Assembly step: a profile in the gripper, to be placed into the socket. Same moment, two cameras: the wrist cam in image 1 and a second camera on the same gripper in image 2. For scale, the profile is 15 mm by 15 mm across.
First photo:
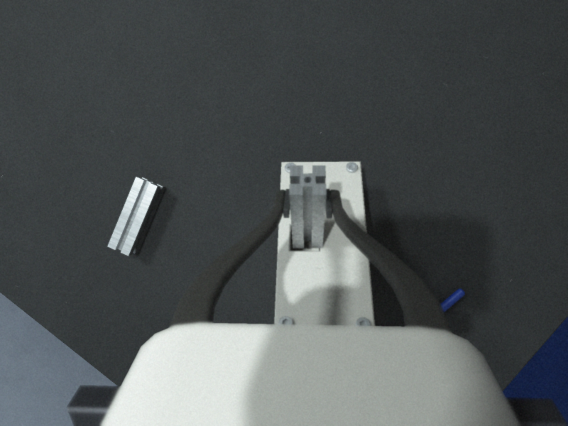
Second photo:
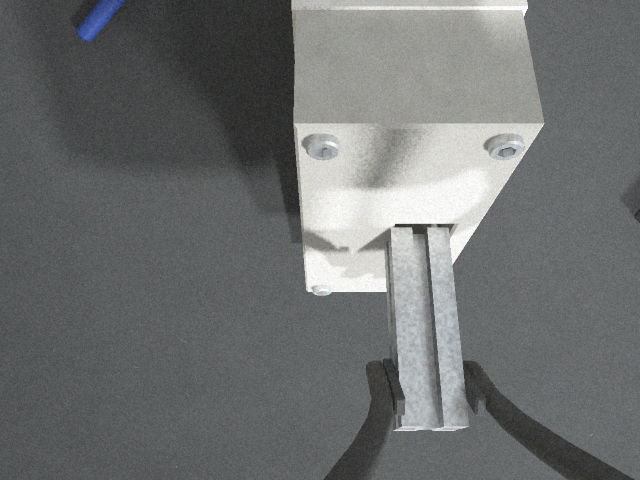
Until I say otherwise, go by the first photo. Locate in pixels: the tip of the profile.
[307, 235]

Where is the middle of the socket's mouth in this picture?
[305, 237]

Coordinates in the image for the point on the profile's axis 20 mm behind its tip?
[307, 215]

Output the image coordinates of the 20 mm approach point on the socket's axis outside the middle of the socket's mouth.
[304, 217]

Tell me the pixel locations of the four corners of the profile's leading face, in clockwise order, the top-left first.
[293, 222], [321, 222], [322, 248], [292, 248]

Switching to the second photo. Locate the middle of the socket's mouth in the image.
[420, 236]

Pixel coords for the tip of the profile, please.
[414, 238]

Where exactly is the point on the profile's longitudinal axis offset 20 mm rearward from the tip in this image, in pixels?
[420, 310]

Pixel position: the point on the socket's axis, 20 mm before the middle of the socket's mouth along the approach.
[426, 308]

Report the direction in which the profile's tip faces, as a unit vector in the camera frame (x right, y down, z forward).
[0.00, -0.92, 0.39]

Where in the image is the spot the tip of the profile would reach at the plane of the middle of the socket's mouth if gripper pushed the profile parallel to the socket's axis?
[414, 238]

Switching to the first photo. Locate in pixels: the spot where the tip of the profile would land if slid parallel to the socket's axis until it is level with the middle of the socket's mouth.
[307, 235]

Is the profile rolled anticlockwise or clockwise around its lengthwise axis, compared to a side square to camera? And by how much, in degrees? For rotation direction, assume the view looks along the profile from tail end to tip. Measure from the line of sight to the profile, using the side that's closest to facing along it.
0°

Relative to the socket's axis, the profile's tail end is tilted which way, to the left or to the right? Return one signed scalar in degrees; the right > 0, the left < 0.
0

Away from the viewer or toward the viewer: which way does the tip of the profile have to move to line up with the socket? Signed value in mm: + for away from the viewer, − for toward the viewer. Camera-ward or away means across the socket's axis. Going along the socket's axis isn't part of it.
-1.1

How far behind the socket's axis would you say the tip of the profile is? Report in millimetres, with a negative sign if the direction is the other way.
1.1
